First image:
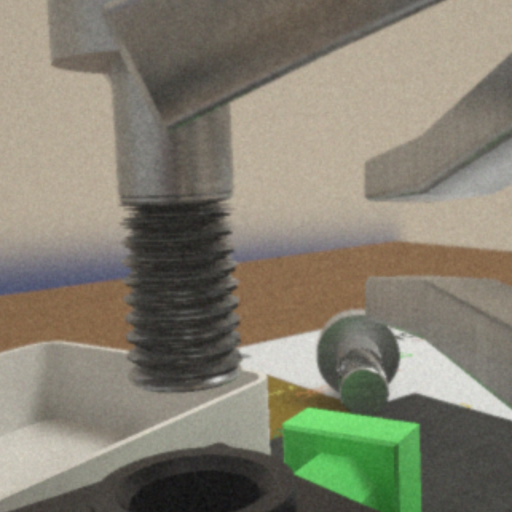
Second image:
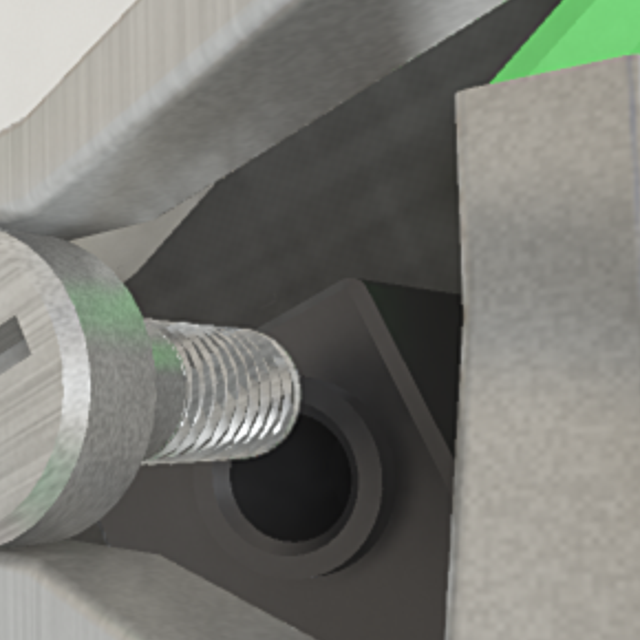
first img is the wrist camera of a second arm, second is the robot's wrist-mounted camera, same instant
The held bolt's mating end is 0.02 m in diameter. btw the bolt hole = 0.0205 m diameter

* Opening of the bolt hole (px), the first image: x=195, y=484
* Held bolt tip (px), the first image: x=186, y=376
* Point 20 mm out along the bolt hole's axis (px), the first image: x=188, y=359
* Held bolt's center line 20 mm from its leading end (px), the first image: x=180, y=261
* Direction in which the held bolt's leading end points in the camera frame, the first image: [0.04, 1.00, 0.08]
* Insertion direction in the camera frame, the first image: [0.04, 1.00, 0.08]
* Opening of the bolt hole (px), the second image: x=282, y=477
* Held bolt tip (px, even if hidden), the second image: x=242, y=393
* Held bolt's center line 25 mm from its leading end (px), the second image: x=149, y=391
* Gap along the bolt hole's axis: 14 mm
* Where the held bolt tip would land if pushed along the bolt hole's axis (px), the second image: x=286, y=394
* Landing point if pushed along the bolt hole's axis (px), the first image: x=190, y=454

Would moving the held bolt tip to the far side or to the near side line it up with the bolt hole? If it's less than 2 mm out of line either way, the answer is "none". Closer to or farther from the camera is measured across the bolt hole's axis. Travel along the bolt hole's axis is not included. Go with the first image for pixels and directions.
Near side

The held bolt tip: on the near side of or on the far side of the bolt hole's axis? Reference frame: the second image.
Near side

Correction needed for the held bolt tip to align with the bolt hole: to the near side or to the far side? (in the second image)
Far side
